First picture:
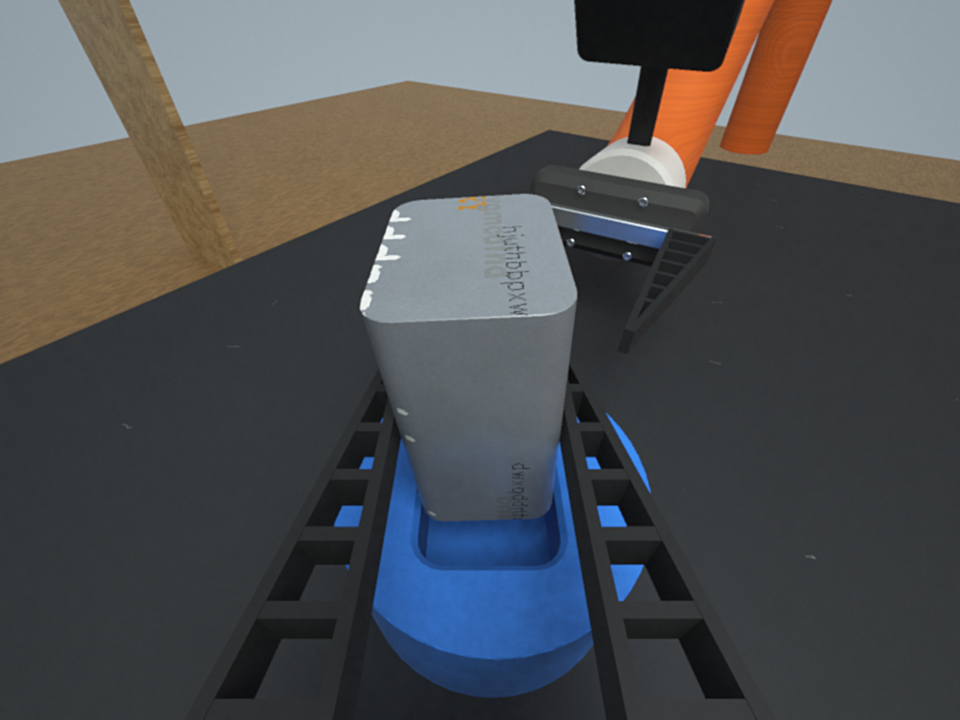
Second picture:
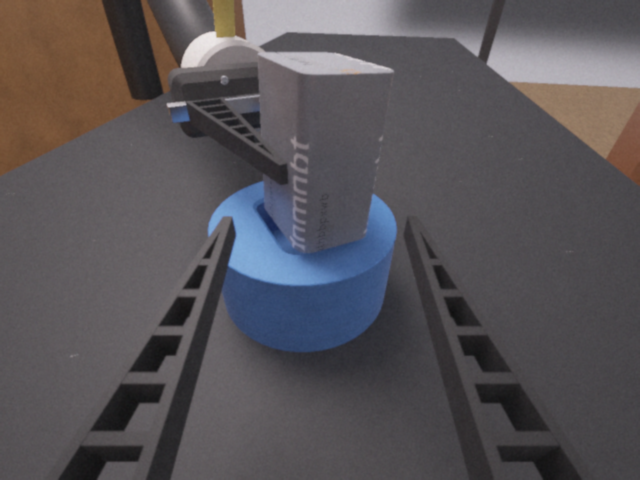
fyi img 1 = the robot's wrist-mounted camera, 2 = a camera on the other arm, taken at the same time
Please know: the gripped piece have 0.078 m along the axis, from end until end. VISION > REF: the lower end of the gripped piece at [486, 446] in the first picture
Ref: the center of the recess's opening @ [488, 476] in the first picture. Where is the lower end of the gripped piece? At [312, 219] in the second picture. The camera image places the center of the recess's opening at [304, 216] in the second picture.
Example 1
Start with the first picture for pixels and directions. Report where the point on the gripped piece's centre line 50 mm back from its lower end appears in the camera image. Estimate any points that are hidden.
[477, 338]
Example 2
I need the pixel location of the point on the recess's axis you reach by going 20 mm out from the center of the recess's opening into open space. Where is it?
[489, 441]
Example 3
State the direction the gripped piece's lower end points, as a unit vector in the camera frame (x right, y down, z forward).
[0.06, 0.73, 0.69]
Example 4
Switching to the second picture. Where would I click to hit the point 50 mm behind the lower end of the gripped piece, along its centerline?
[318, 128]
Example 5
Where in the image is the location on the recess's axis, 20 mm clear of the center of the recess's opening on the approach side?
[303, 185]
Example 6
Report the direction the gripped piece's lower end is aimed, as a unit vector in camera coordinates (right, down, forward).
[-0.06, 0.81, 0.58]
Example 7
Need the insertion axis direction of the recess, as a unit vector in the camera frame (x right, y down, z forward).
[-0.01, 0.79, 0.62]
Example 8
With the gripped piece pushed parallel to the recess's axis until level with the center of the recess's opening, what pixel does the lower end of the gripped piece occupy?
[312, 224]
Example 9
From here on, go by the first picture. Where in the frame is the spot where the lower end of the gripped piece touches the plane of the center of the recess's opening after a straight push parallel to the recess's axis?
[486, 452]
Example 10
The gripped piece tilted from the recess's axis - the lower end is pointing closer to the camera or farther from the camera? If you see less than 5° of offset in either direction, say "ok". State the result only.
ok
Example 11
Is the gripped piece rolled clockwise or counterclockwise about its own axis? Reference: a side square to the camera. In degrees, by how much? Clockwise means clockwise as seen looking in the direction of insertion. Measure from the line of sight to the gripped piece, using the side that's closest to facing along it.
Clockwise, 3°
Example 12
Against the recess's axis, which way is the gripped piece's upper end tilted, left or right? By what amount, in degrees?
Left, 3°
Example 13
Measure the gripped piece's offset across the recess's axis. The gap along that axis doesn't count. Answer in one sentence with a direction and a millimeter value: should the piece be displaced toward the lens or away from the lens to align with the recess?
It should be displaced 10 mm toward the lens.
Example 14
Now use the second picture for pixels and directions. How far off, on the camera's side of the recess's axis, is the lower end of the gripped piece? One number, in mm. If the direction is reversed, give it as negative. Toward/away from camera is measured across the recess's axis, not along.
9
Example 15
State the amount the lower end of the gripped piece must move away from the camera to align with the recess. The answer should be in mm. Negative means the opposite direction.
9
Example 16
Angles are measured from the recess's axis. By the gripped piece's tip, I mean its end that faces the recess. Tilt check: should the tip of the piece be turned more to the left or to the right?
right
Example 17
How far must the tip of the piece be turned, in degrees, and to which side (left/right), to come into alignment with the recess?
3 degrees, right
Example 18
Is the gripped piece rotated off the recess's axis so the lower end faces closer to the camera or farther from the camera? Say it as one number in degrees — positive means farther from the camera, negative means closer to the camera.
-2
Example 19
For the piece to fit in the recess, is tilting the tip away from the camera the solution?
Yes
